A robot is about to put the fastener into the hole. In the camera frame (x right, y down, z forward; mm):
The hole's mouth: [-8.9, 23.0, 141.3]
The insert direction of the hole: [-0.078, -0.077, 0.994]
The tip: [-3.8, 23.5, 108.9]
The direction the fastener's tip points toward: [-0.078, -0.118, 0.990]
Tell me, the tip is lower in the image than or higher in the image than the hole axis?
Higher
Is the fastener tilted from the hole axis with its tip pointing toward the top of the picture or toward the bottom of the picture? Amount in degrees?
2° up
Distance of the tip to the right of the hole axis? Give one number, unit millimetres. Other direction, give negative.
3
